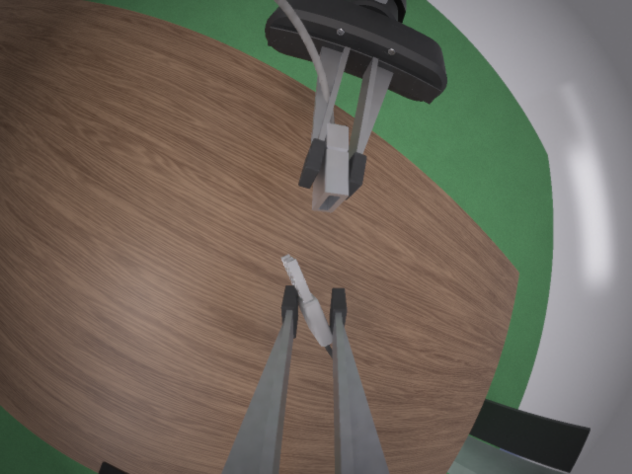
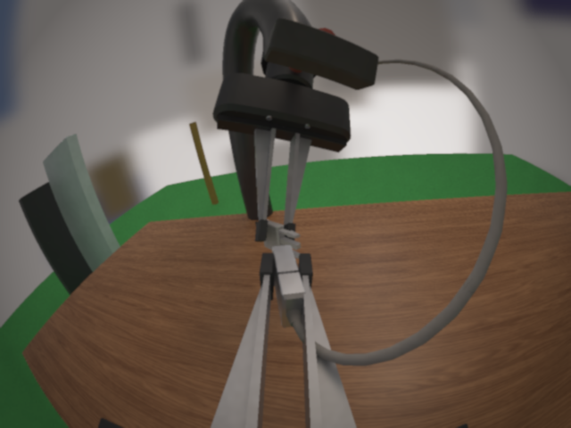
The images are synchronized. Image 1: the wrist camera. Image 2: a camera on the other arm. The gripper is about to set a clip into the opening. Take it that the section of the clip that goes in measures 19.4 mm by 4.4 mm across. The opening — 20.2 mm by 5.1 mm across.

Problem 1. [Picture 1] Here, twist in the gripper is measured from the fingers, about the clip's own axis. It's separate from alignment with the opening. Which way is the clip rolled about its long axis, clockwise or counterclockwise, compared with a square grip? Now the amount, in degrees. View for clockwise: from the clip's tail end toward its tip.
clockwise, 19 degrees
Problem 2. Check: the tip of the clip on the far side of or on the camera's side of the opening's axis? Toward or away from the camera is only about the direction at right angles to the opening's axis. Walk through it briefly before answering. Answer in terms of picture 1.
Picture 1: tip at (287, 258), opening at (328, 203)
Picture 2: tip at (298, 246), opening at (281, 263)
Let g be the gap along the axis, d the offset away from picture 1's camera, and s the offset to the right in picture 1
s ≈ -17.0 mm
In picture 1 it looks 25.0 mm out along the axis: 0.94 g + 0.33 d + 0.03 s = 25.0
In picture 2 it looks 8.7 mm out along the axis: 0.67 g - 0.7 d + 0.25 s = 8.7
Solving: g = 25.2 mm, d = 5.6 mm
Answer: far side
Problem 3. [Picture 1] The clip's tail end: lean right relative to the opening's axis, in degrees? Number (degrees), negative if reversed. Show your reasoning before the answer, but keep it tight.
Tip at (287, 258)
30 mm back along its center line: (312, 314)
If it were straight, that would be at (284, 324)
The difference has a component of 27.0 px right
At about 2.16 px/mm, that's 27.0 / 2.16 = 12.5 mm
Its tail end leans asin(12.5 / 30) = 25° that way, so its tip points left
Answer: 25
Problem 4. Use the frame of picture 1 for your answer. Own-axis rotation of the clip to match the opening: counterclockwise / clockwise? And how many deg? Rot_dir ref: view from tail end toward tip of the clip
counterclockwise, 2 degrees
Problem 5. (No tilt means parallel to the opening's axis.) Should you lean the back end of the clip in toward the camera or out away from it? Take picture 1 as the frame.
toward
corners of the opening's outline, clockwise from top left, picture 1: (329, 195), (340, 196), (328, 210), (318, 209)
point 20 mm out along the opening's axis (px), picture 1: (326, 247)
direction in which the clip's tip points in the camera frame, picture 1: [-0.36, -0.92, -0.18]
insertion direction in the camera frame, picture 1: [0.04, -0.98, 0.19]
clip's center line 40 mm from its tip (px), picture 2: (267, 234)
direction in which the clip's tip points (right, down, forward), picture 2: [0.61, 0.16, -0.77]
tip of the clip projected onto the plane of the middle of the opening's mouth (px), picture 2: (307, 270)
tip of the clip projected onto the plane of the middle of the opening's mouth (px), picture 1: (291, 205)
